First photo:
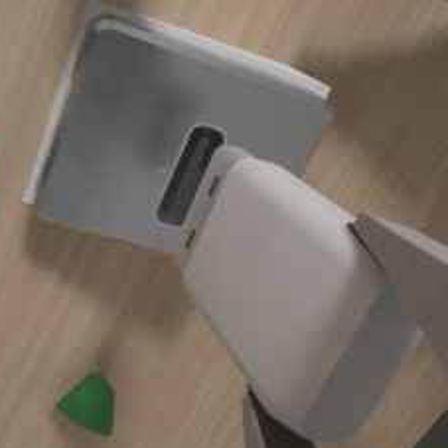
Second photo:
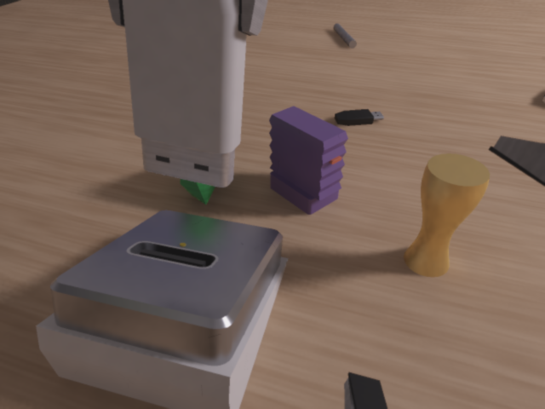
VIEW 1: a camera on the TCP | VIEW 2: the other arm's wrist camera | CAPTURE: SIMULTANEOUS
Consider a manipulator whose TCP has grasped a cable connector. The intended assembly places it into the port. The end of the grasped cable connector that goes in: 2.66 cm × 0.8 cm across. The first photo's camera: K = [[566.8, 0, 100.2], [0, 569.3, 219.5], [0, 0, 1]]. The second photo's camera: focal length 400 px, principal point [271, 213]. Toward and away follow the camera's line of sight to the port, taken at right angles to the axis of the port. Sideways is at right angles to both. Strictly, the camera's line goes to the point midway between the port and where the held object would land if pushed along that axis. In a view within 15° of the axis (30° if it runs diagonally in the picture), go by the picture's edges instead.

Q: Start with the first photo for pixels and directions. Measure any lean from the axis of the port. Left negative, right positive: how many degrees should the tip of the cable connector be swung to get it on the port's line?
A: 10°

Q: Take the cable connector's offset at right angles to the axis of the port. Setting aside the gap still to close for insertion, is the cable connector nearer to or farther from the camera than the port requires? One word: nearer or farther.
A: nearer

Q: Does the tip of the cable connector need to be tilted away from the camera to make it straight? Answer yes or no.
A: yes

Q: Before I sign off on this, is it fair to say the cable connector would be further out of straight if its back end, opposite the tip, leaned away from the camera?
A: Yes
